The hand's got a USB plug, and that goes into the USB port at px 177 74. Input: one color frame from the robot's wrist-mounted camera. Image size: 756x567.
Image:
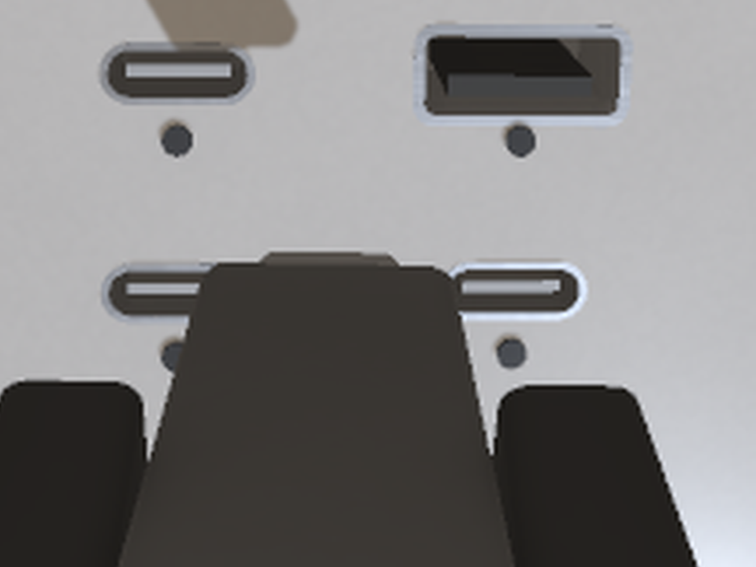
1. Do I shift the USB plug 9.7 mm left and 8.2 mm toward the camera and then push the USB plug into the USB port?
Not yet. Tilt the USB plug's tail end 3 deg right, pivoting on its tip. Then make that move, and guide it straight in.
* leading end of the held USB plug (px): x=328, y=271
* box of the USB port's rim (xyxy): [107, 50, 246, 97]
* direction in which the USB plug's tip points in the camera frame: [-0.02, -0.13, 0.99]
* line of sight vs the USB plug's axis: 21 deg
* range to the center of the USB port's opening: 8.9 cm
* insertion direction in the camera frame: [-0.07, -0.16, 0.98]
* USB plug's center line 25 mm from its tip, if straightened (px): x=354, y=521
